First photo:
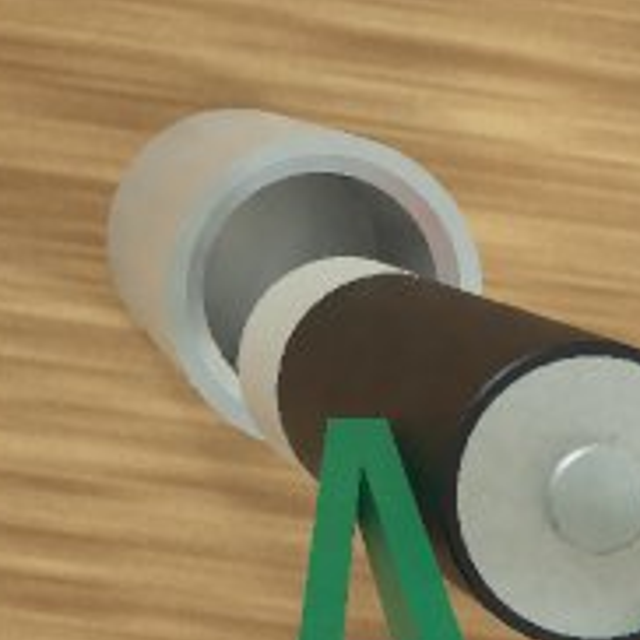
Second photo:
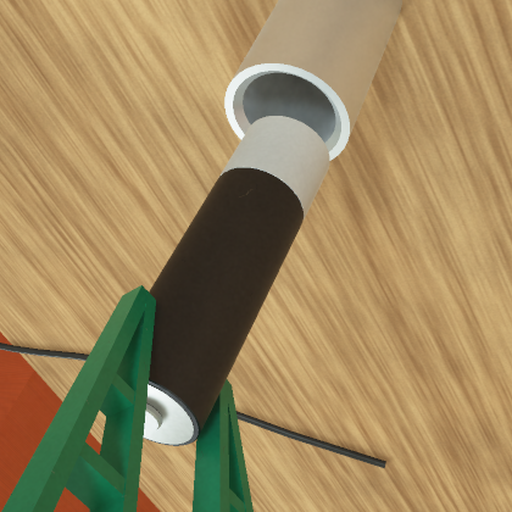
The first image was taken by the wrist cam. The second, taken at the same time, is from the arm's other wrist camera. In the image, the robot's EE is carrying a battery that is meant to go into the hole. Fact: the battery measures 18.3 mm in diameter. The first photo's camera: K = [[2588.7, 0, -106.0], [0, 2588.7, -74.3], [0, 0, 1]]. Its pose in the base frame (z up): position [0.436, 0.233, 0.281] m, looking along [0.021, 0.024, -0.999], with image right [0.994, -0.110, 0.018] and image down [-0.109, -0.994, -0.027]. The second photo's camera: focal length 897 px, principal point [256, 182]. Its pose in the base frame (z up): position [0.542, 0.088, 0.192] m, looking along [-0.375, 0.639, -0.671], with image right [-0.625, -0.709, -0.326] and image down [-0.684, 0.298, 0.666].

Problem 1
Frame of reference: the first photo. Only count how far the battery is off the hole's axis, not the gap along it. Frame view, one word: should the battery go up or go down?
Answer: up

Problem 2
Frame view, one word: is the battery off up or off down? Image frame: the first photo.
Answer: down

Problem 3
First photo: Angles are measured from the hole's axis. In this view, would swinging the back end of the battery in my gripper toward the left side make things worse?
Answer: No

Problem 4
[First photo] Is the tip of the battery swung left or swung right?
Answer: It's swung left.

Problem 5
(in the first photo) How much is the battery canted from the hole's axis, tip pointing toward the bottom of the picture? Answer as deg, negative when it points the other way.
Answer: 1

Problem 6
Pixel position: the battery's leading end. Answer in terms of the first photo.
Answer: [345, 365]

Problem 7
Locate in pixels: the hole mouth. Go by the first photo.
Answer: [323, 292]

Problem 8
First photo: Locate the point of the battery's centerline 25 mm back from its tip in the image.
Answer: [421, 405]

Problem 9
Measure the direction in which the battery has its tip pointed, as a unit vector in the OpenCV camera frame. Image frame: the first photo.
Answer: [-0.05, 0.05, 1.00]

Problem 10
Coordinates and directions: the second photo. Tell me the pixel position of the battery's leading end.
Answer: [287, 150]

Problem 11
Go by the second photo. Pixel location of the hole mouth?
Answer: [286, 117]

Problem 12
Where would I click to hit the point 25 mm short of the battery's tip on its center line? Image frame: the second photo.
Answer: [241, 234]

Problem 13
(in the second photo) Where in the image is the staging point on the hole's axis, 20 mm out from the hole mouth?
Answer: [255, 179]

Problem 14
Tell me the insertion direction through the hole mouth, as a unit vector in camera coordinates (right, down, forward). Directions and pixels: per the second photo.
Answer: [0.33, -0.67, 0.67]

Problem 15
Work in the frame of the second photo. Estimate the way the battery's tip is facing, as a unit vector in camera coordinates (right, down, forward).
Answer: [0.36, -0.65, 0.67]

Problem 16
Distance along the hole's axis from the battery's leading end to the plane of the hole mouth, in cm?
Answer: 1.2 cm

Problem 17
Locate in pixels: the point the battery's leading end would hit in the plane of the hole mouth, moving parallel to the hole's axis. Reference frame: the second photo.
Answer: [305, 113]

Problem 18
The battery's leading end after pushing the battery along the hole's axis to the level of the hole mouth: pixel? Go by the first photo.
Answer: [318, 346]
